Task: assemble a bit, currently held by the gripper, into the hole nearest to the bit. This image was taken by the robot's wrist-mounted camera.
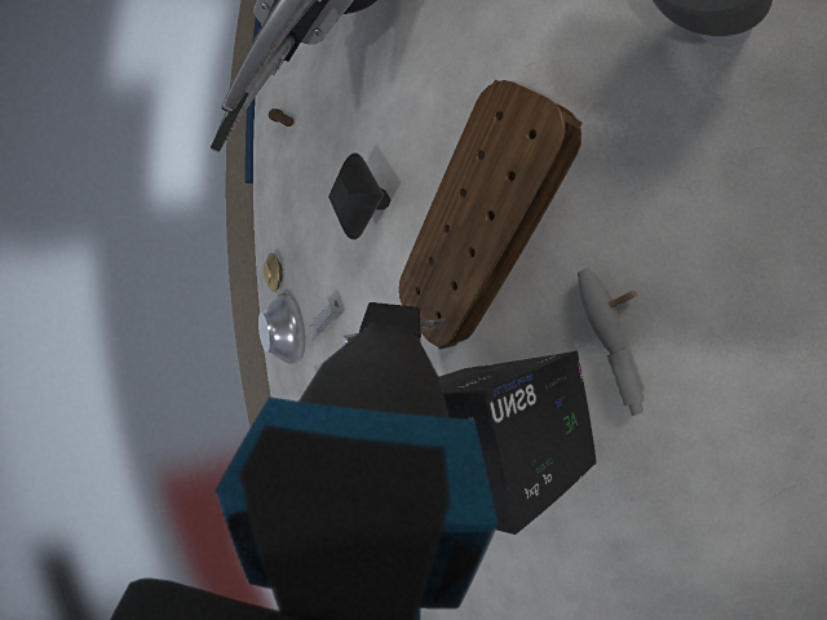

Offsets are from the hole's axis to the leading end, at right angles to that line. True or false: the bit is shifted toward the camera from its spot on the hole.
True
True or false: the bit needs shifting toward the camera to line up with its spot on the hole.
False
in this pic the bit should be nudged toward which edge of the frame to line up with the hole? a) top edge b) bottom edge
a
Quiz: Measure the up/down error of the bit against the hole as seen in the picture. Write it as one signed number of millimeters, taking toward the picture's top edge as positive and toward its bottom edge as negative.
-3 mm
